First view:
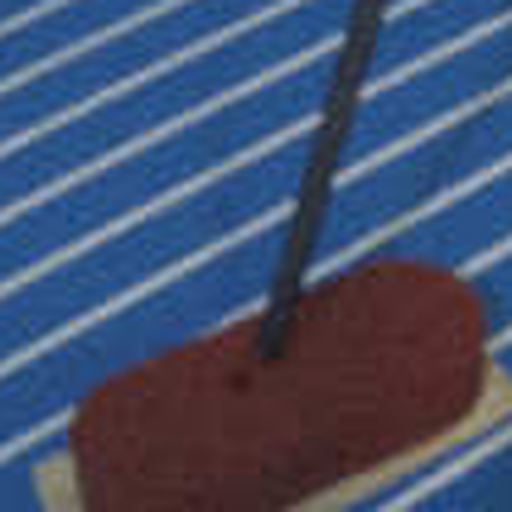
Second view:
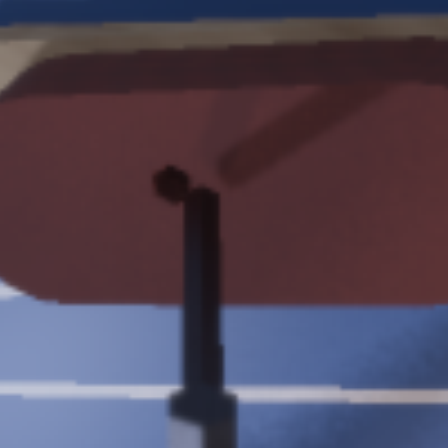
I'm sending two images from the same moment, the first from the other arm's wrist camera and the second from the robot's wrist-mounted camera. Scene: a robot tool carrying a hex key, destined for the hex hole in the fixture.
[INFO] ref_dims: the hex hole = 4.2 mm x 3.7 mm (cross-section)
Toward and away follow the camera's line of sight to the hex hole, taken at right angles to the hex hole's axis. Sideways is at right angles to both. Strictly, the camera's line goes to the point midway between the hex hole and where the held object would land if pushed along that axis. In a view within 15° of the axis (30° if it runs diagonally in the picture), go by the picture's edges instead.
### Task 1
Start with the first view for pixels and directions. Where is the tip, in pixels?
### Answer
(266, 356)

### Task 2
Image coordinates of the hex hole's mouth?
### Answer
(240, 378)

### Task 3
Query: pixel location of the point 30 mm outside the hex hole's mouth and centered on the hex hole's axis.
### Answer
(227, 211)

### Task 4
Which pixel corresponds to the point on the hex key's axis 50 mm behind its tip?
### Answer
(359, 41)

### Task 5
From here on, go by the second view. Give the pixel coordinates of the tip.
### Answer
(202, 201)

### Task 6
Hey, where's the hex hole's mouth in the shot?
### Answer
(172, 185)

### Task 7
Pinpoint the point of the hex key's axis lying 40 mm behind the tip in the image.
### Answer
(202, 434)

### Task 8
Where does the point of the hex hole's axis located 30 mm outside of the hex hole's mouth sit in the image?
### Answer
(69, 332)

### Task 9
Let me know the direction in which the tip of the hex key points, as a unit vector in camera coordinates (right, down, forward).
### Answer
[0.00, -0.51, 0.86]

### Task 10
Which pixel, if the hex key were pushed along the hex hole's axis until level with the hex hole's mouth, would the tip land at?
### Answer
(209, 190)

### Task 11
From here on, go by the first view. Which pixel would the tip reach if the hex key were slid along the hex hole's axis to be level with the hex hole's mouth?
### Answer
(267, 370)

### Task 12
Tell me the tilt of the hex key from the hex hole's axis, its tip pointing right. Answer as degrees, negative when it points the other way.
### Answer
-15.2

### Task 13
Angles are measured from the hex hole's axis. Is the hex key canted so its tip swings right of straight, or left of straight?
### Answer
Left

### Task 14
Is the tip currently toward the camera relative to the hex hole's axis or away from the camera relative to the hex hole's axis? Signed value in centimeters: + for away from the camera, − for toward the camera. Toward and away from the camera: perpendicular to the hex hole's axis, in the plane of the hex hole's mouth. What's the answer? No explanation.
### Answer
0.12

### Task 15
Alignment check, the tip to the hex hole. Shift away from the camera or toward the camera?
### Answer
Toward

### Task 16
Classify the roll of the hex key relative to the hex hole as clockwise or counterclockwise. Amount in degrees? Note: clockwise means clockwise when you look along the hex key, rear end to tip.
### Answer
Unclear from this view: somewhere between 28.0° clockwise and 3.0° counterclockwise. A closer look or another angle would help.

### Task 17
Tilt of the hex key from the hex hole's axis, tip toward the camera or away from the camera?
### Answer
Toward

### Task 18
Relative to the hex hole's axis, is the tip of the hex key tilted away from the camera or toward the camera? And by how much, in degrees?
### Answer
Toward, 4.9°

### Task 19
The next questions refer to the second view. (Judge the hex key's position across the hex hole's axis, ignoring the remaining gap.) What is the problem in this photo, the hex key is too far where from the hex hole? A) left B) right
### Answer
B

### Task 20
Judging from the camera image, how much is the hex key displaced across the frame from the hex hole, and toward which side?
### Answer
3.4 mm toward the right
